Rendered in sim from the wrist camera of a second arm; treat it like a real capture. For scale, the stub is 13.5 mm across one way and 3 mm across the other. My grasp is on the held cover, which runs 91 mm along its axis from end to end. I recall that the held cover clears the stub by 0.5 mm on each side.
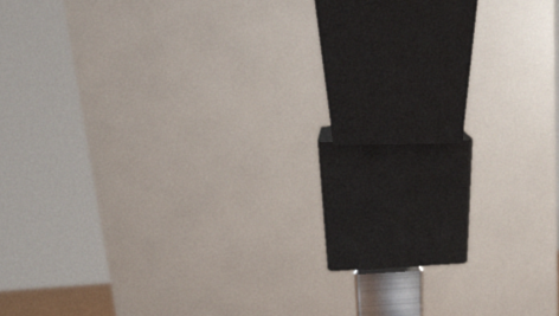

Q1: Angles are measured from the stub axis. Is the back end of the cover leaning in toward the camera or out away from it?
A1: toward
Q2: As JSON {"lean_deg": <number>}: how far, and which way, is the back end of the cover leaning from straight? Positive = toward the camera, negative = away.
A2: {"lean_deg": 2}
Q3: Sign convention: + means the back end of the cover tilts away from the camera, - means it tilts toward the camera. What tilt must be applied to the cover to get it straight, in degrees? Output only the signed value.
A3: +2
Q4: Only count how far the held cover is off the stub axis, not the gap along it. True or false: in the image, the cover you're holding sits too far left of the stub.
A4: False
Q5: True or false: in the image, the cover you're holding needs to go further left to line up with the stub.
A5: True
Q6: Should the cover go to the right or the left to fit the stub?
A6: It should go to the left.
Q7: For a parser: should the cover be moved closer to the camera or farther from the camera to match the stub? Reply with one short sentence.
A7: It should be moved farther from the camera.
